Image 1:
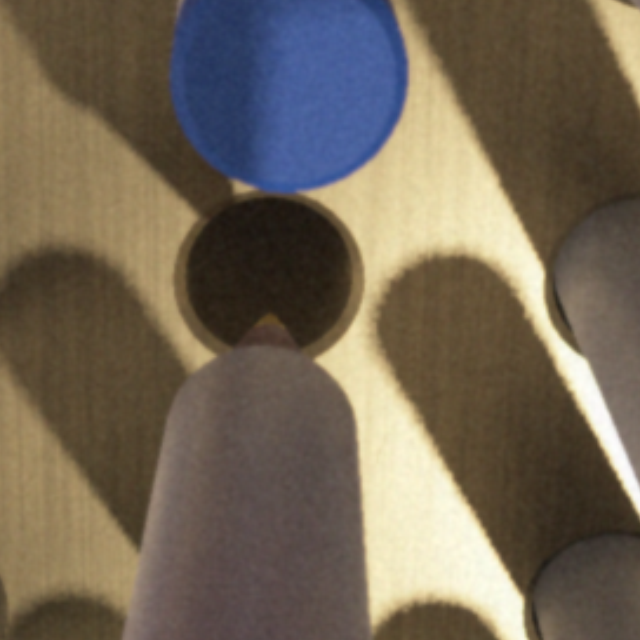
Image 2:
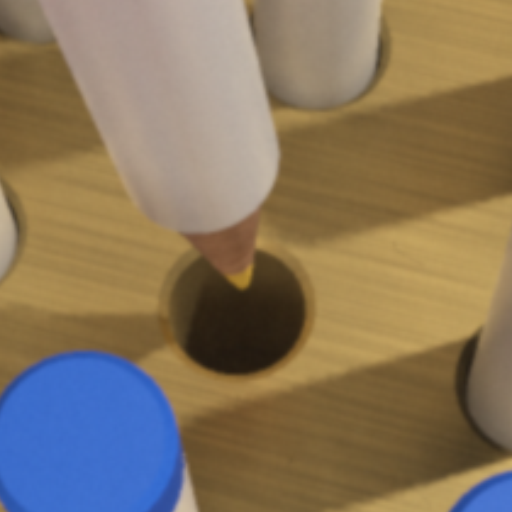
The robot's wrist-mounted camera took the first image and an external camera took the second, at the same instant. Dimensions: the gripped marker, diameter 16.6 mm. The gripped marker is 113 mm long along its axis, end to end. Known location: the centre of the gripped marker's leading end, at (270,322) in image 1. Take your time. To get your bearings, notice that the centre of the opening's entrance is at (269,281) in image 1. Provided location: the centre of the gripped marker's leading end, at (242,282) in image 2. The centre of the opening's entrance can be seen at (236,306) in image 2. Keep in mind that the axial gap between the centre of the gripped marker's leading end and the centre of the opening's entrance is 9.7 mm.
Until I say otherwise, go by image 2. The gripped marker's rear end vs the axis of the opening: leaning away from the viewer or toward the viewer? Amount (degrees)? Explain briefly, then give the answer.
Leading end at (242,282)
50 mm back along its center line: (180,105)
If it were straight, that would be at (225,99)
The difference has a component of 0.5 px toward the viewer
At about 9.19 px/mm, that's 0.5 / 9.19 = 0.1 mm
Its rear end leans asin(0.1 / 50) = 0° that way
=> 0°
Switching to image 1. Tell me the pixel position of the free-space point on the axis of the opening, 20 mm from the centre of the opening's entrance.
(272,348)
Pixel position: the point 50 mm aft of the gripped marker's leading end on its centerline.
(258,490)
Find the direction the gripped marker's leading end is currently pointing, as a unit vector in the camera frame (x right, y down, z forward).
[0.03, -0.30, 0.95]
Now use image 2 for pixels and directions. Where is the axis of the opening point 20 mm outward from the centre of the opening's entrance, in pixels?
(230,248)
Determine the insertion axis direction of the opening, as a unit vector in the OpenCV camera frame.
[0.04, 0.35, 0.94]
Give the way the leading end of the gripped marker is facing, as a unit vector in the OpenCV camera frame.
[0.13, 0.34, 0.93]
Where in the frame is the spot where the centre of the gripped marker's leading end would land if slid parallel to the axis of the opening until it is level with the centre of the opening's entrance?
(244,309)
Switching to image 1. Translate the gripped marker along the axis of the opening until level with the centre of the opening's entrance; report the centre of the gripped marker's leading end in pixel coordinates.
(268,290)
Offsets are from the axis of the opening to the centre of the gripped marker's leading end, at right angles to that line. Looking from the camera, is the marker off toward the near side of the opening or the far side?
Far side
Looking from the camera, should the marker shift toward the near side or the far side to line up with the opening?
Near side
